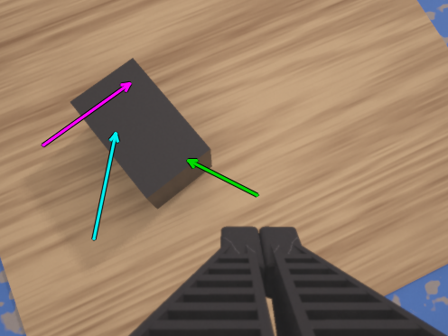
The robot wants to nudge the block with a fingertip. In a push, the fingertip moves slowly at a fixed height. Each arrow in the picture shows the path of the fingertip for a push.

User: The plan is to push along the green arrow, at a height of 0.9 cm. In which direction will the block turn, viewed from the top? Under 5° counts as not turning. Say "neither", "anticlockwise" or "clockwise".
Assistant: neither
